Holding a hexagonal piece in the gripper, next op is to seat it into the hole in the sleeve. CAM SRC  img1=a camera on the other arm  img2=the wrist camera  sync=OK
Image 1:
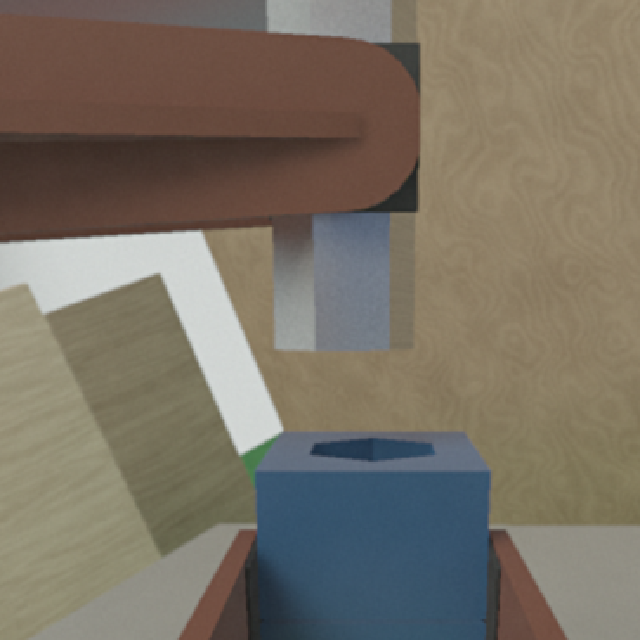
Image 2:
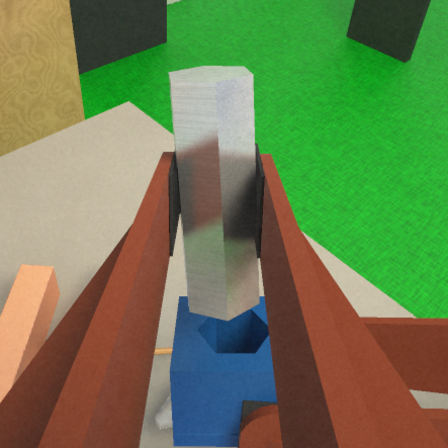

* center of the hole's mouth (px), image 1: (372, 448)
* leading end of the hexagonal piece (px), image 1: (345, 349)
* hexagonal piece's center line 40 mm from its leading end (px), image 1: (343, 68)
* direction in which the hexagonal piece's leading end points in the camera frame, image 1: [0.00, 0.98, 0.21]
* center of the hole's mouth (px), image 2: (234, 329)
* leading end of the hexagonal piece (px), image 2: (221, 295)
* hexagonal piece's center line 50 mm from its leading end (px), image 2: (211, 120)
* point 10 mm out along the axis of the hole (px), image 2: (234, 301)
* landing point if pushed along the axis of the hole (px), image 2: (222, 340)
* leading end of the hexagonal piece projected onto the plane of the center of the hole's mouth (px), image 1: (345, 444)

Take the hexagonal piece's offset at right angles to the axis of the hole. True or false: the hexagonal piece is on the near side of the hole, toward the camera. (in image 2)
True

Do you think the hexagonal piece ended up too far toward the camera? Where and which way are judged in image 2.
Yes

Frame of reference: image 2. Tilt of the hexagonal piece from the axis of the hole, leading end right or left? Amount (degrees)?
right, 2°

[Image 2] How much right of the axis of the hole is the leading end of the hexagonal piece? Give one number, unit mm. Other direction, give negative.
-3.5

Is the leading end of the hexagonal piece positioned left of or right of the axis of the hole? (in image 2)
left

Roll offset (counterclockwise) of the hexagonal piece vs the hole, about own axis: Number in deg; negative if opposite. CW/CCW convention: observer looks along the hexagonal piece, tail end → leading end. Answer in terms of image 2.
-22
